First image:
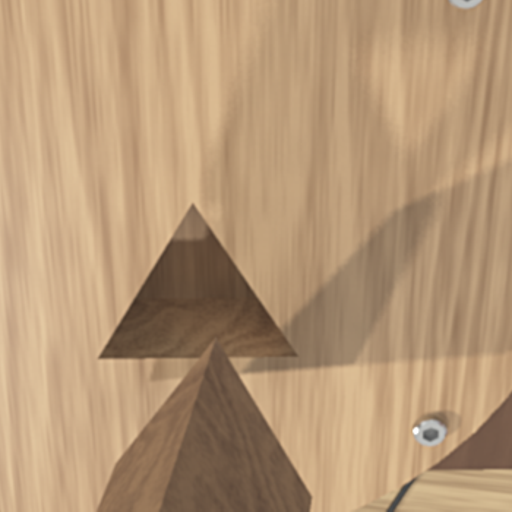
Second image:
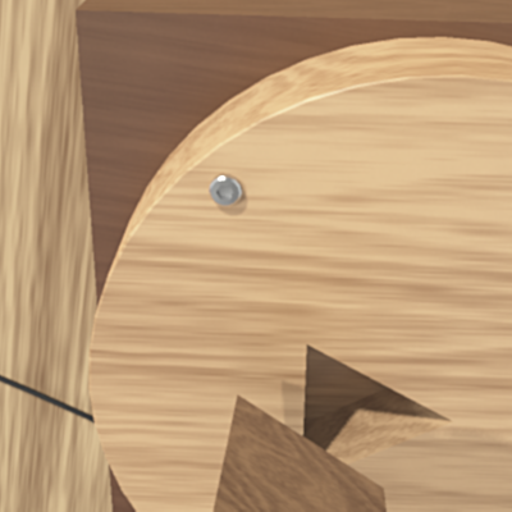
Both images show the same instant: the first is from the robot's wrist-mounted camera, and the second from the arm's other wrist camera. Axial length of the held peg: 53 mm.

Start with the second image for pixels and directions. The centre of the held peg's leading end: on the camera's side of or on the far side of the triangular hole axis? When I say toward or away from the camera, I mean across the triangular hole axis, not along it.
far side
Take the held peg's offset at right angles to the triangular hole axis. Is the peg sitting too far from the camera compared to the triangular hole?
Yes
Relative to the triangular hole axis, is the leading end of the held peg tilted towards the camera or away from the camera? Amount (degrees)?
11.6 degrees away
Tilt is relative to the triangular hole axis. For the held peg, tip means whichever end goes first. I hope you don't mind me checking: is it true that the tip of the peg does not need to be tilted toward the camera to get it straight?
No
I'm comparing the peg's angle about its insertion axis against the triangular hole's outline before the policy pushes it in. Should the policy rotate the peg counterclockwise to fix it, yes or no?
Yes.
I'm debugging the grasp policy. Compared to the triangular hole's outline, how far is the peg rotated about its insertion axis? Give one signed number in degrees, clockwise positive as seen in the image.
2.5°
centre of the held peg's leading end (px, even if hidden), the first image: (214, 430)
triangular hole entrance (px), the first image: (195, 308)
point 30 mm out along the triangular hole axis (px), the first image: (194, 413)
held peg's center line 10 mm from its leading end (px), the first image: (203, 469)
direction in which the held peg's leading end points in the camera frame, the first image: [0.23, -0.43, 0.87]
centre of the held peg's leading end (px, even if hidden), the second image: (282, 476)
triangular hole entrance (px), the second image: (353, 418)
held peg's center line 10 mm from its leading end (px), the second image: (280, 503)
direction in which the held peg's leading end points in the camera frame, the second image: [0.04, -0.24, 0.97]
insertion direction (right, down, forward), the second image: [0.02, -0.43, 0.90]
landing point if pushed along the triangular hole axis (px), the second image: (284, 426)
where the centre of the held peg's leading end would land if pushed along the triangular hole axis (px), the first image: (213, 375)
